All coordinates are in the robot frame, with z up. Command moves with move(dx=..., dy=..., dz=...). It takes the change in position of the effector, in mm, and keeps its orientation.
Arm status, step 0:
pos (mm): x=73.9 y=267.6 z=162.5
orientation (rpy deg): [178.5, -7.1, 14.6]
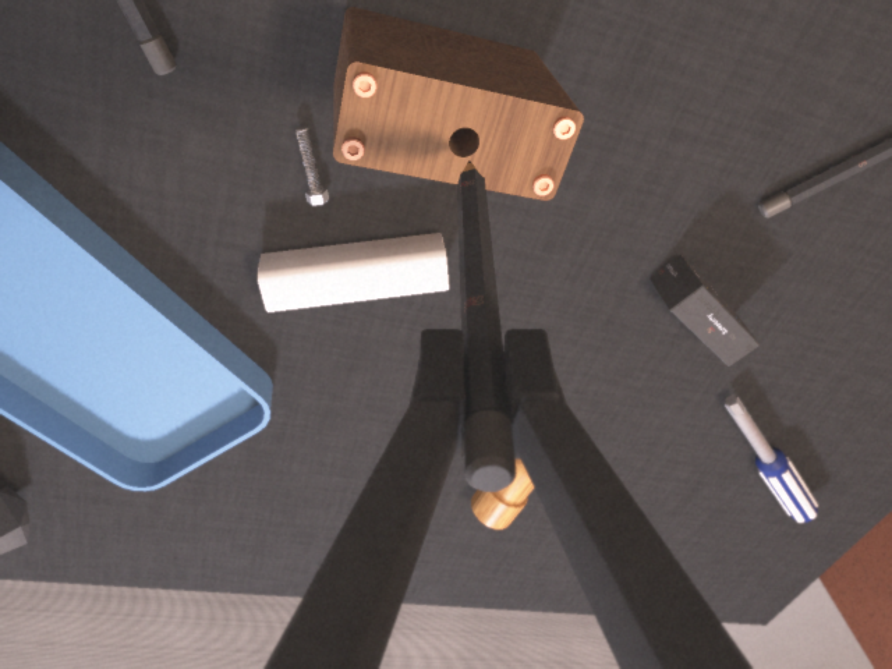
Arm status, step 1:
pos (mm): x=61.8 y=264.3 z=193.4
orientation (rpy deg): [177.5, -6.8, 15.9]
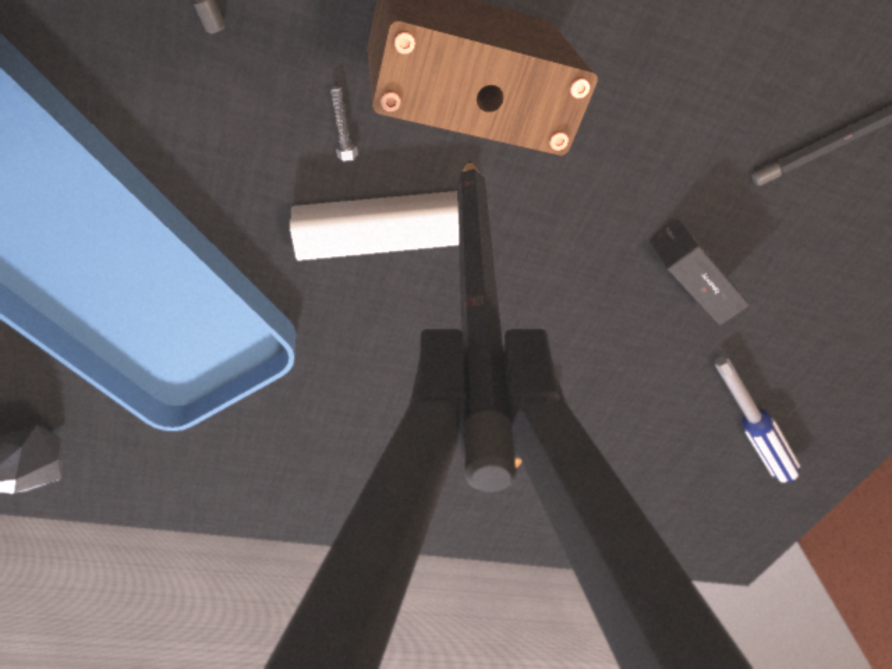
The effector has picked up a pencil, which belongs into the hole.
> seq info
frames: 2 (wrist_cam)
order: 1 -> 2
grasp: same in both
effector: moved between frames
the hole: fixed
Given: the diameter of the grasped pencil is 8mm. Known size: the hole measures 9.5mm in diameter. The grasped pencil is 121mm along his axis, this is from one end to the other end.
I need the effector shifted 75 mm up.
move(dx=0.0, dy=0.0, dz=75.0)
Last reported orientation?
[177.5, -6.8, 15.9]
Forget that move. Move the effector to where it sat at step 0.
move(dx=12.1, dy=3.3, dz=-30.9)
